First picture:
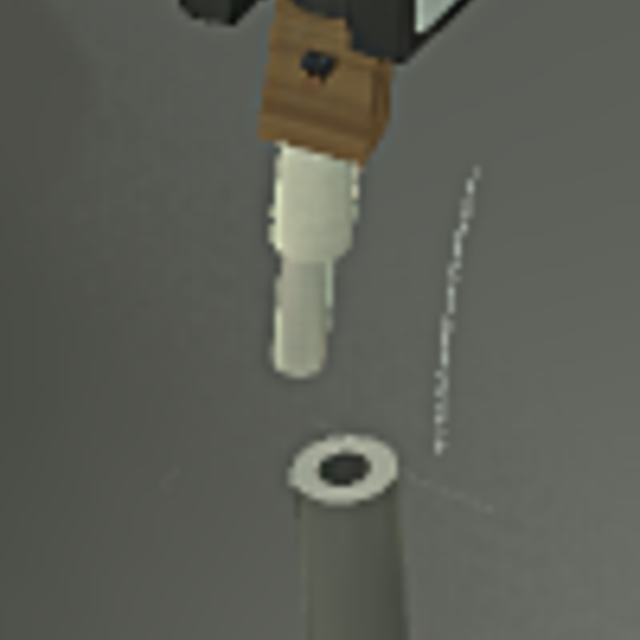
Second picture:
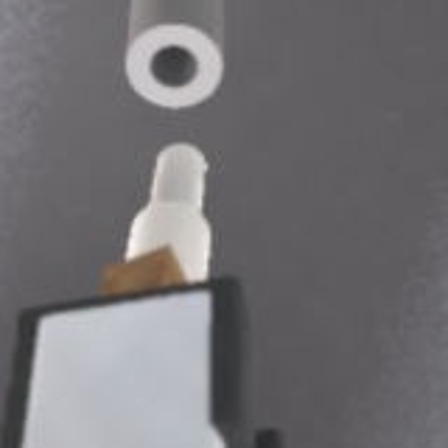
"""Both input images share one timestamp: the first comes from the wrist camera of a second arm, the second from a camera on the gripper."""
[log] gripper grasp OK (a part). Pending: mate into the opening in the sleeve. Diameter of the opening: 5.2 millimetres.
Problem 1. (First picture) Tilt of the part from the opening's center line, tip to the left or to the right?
Left

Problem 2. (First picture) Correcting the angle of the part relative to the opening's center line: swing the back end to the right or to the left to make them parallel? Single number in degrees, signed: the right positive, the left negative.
-9

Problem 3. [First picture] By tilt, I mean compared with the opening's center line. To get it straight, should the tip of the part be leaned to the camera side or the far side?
Lean it 6° to the camera side.

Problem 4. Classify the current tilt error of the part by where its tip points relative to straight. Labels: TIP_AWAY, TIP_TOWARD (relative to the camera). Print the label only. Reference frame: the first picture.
TIP_AWAY

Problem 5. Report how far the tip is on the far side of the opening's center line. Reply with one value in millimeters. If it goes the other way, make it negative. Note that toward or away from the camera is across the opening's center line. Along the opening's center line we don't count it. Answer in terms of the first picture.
2.3
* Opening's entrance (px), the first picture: [344, 469]
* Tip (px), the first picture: [298, 360]
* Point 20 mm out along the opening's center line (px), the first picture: [329, 297]
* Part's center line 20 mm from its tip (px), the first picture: [316, 191]
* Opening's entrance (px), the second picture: [174, 66]
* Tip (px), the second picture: [181, 164]
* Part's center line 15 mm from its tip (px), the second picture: [170, 236]
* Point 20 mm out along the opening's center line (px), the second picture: [169, 182]
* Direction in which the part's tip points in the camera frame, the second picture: [0.04, -0.58, 0.82]
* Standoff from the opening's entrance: 11.8 mm
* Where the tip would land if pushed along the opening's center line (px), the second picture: [183, 99]
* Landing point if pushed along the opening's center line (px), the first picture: [307, 458]

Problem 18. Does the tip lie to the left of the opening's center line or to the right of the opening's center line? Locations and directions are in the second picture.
Right

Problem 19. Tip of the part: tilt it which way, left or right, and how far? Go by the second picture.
3° to the left

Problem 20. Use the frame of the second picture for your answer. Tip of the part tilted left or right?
Right

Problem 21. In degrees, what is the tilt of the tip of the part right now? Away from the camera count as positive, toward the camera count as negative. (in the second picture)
+10°

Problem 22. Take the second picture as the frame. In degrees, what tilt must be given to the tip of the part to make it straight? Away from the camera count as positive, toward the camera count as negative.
-10°
